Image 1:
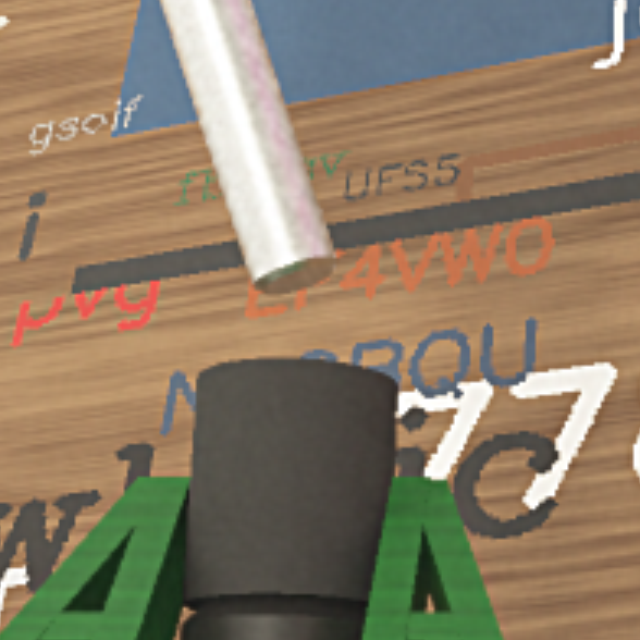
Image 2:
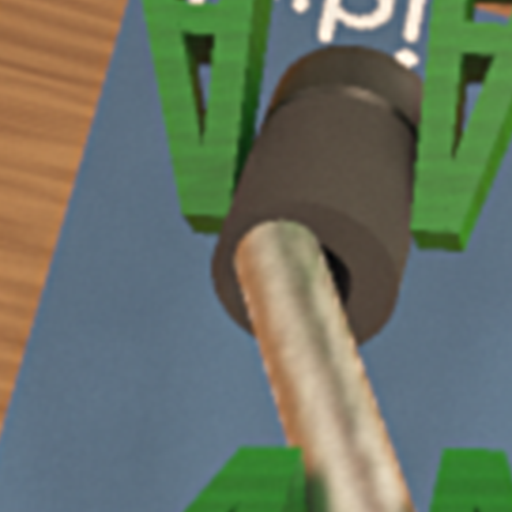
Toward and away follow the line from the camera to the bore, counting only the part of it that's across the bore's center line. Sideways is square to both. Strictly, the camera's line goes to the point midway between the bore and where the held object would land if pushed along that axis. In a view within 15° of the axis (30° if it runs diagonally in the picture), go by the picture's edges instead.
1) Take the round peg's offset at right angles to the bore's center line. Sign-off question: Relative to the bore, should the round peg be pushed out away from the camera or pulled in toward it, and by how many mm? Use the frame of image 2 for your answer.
Out away from the camera, 6.8 mm
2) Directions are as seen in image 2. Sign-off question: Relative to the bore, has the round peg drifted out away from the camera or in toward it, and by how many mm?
In toward the camera, 6.8 mm
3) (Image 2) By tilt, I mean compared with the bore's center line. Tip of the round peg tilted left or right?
Left
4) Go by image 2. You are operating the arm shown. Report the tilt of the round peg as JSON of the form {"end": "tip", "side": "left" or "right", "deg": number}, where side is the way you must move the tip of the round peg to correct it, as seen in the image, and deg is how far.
{"end": "tip", "side": "right", "deg": 18}
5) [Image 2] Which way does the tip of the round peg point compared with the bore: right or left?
Left
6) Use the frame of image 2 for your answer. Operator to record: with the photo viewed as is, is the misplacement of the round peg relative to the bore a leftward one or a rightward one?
Leftward
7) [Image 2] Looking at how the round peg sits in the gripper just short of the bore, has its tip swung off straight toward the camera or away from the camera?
Its tip has swung 10° away from the camera.
